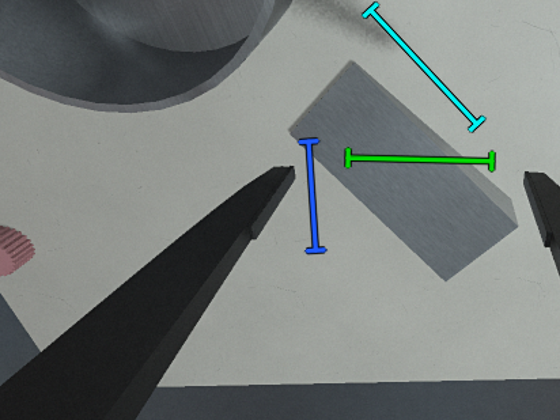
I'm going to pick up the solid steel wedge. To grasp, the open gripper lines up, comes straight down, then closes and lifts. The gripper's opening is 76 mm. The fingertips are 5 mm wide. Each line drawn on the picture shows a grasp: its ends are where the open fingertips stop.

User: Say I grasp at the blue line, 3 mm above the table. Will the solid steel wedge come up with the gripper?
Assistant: No.
